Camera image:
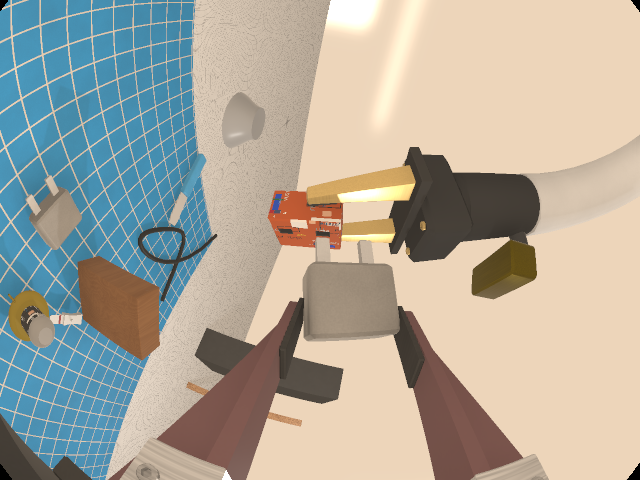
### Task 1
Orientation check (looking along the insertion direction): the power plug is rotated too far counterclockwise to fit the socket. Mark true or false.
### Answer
False
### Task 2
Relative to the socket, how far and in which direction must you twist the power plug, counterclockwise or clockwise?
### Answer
Twist it 16° counterclockwise.
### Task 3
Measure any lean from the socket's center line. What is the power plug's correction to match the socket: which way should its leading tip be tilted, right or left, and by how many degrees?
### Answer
Right, 9 degrees
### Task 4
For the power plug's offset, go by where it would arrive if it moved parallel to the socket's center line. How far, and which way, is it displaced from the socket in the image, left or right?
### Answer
21.6 mm right
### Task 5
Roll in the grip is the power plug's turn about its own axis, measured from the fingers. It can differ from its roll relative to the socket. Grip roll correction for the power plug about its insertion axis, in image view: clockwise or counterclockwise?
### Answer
counterclockwise
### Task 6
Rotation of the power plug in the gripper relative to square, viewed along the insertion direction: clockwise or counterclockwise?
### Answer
Clockwise
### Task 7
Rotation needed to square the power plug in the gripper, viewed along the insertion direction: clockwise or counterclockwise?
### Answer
Counterclockwise
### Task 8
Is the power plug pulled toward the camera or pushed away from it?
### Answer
pulled
